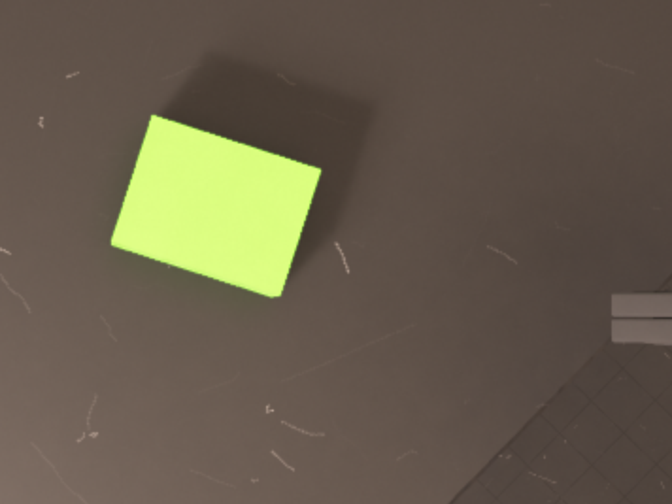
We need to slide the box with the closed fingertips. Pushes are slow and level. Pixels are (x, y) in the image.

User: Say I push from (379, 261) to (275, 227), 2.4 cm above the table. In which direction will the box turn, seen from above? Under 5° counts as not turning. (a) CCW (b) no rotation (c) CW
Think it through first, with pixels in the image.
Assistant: In the image, it goes mostly left.
The center of mass is at (213, 208).
The push's line passes through the center of mass.
Pushing left, through the center of mass, slides it with almost no turn.
Answer: b
